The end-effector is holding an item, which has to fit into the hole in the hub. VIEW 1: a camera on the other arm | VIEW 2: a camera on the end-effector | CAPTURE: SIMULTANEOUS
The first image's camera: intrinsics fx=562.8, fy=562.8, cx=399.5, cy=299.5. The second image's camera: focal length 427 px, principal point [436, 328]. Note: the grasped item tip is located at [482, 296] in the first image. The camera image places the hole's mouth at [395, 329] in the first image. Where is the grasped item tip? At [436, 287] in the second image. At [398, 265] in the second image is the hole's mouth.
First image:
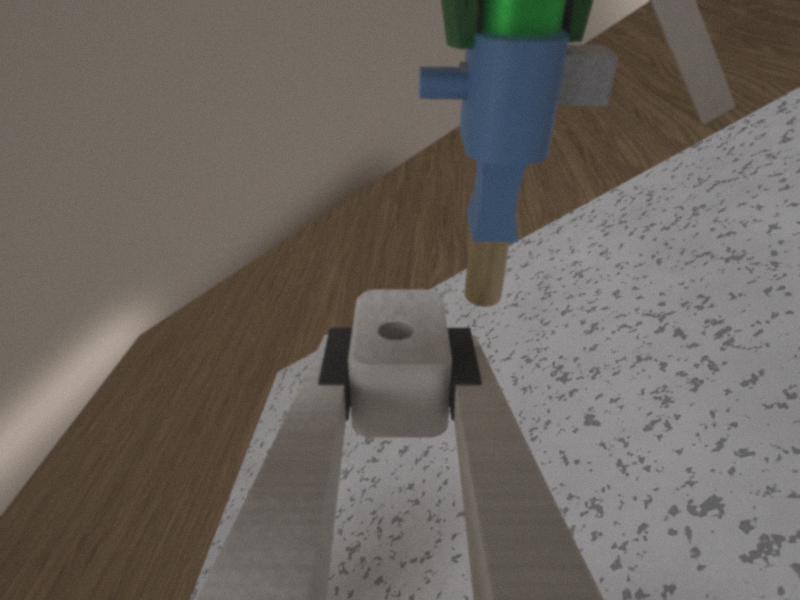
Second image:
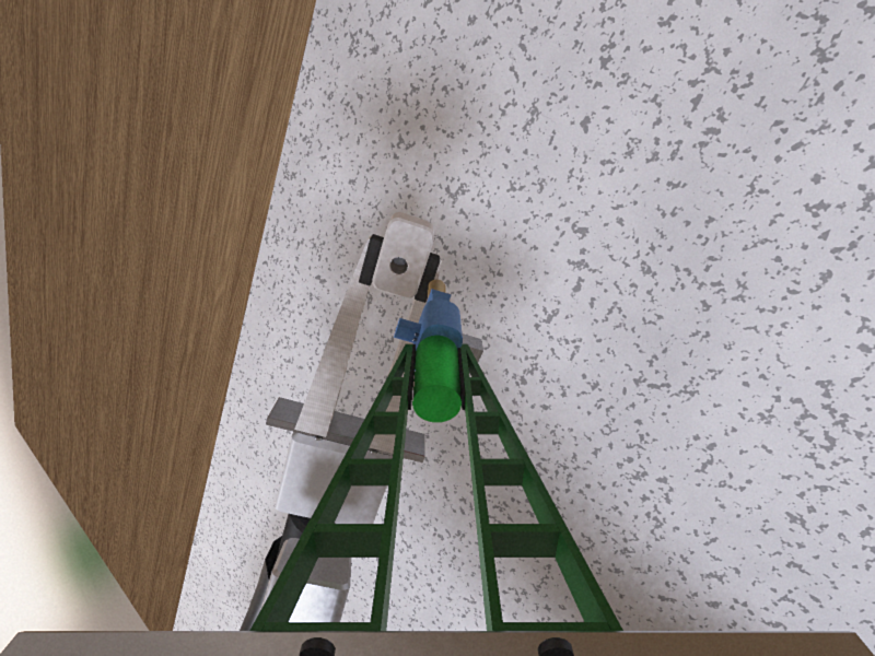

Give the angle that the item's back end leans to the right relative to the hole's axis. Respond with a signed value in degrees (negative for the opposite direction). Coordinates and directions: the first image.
1
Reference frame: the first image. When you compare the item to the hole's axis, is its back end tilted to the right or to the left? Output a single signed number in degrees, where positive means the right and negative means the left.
1
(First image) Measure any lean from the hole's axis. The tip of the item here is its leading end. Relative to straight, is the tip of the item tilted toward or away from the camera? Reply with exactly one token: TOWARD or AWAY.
AWAY
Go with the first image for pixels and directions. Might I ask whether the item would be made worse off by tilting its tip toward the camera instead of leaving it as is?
No
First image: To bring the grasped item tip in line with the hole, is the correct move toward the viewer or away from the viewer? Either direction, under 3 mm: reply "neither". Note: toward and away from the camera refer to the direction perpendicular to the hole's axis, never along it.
neither
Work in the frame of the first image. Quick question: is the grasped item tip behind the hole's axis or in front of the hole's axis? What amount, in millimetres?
0.1 mm in front
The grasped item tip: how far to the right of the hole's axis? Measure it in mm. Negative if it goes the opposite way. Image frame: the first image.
20.6
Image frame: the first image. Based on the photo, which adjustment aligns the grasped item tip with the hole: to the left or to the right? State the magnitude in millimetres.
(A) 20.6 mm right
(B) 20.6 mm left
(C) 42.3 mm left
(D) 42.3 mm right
B
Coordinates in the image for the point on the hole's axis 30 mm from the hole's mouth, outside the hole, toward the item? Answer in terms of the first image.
[395, 214]
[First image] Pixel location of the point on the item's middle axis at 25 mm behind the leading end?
[494, 199]
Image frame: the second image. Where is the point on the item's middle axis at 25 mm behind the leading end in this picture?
[436, 311]
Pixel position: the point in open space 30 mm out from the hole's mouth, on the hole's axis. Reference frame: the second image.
[395, 283]
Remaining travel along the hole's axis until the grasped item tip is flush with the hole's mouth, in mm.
10.3 mm
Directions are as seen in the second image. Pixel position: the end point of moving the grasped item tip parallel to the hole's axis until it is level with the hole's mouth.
[436, 281]
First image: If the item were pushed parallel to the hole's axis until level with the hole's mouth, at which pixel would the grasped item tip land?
[479, 333]
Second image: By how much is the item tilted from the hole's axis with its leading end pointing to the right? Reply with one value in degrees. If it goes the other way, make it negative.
1
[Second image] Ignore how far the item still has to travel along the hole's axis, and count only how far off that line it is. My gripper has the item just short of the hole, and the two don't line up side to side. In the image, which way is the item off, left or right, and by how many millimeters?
Right, 19.3 mm
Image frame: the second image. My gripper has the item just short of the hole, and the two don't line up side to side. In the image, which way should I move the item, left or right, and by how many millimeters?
Left, 19.3 mm
